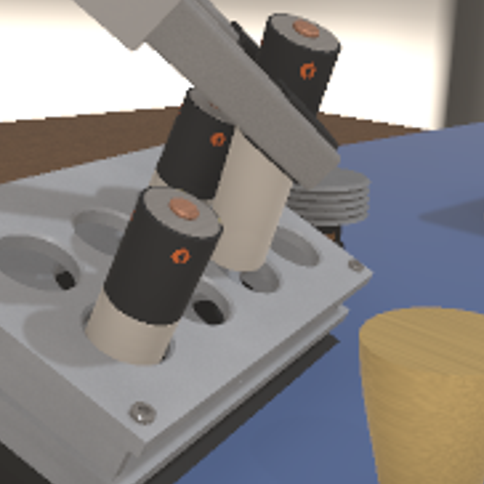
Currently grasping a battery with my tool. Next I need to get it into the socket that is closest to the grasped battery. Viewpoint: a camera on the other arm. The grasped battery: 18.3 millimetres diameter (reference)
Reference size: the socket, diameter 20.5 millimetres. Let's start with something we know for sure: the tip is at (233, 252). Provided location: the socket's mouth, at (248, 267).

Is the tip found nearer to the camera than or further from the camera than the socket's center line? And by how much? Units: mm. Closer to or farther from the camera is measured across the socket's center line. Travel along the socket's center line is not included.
0 mm
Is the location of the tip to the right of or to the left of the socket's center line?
Left
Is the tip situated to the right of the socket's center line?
No
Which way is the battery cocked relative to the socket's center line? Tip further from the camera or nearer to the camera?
Further
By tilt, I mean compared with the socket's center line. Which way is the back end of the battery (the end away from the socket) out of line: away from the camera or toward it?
Toward it
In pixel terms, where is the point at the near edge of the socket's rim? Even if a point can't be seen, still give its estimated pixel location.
(240, 283)
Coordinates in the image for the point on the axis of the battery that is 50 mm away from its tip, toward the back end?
(286, 91)
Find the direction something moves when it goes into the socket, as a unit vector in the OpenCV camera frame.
[-0.47, 0.68, 0.56]
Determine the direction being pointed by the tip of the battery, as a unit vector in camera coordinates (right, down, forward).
[-0.35, 0.67, 0.65]
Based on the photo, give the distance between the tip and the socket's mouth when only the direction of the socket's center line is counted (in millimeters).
2 mm
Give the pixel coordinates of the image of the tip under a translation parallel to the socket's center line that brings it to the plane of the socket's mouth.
(230, 257)
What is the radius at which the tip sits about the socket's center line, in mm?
6 mm
